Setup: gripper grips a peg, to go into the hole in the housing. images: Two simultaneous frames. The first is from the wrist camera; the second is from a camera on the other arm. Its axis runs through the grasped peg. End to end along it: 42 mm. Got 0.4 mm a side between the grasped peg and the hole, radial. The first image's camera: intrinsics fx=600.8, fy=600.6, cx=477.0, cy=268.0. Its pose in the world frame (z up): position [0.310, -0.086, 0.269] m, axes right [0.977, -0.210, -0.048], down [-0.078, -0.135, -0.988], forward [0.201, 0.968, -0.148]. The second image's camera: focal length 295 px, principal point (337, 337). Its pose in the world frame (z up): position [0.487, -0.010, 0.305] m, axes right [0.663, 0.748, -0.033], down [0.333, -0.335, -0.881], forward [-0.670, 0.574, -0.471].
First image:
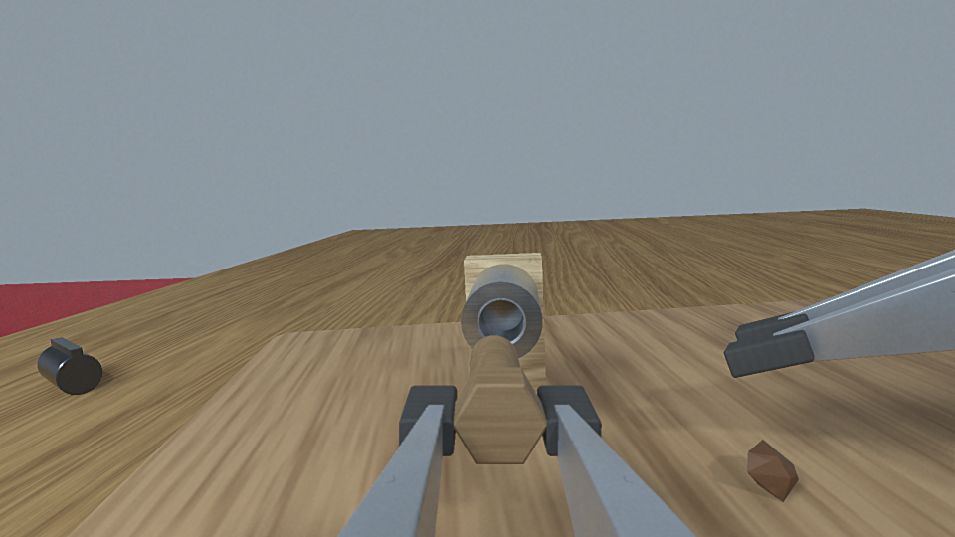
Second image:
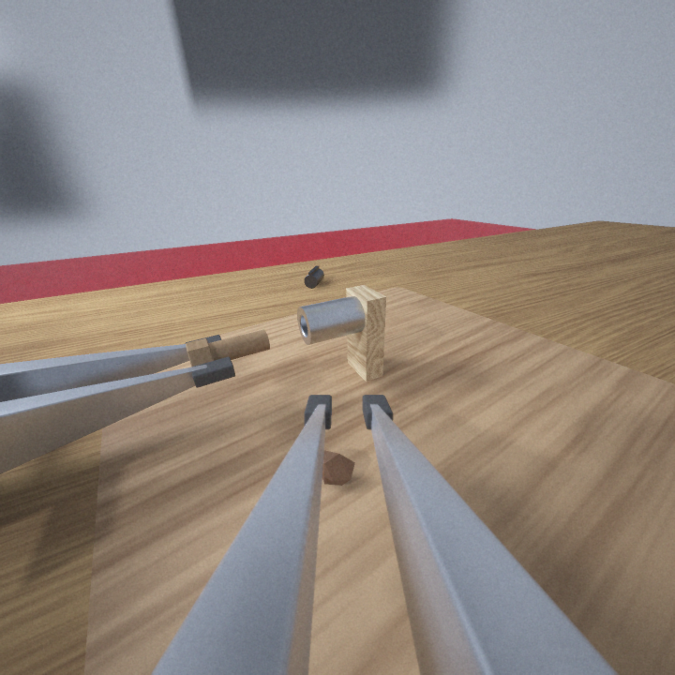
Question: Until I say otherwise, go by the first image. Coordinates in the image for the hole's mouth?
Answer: (501, 322)
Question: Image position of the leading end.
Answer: (494, 359)
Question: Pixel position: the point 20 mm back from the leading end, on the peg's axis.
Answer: (496, 385)
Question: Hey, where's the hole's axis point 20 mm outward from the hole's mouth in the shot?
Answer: (499, 340)
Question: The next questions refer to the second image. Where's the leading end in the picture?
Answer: (266, 339)
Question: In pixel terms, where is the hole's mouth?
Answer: (303, 326)
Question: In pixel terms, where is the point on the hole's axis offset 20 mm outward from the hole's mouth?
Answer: (271, 333)
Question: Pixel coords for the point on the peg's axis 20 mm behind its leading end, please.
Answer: (232, 348)
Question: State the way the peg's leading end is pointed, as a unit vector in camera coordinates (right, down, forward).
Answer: [0.87, -0.25, 0.42]
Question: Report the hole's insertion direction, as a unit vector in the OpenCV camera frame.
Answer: [0.90, -0.23, 0.37]
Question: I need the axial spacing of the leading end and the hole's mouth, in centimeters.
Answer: 2.3
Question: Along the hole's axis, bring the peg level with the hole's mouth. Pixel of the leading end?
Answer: (303, 330)
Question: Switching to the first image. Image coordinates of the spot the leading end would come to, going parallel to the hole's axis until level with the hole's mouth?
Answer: (497, 335)
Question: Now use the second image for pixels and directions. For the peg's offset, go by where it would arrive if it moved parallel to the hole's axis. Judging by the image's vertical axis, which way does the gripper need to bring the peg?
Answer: Up
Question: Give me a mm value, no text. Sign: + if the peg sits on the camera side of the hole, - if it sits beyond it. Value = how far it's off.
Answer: -3
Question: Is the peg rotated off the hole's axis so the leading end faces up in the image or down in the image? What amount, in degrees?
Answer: 2° up
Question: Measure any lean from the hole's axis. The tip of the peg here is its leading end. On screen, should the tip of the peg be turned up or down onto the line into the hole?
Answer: down
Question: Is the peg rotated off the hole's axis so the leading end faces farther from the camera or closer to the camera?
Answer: Farther
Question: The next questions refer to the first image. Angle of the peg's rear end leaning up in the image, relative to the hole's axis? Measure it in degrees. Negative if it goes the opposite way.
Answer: 0
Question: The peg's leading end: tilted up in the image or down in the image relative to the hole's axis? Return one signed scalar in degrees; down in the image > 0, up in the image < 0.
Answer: 0
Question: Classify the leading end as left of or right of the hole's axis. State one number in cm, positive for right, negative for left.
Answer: -0.1
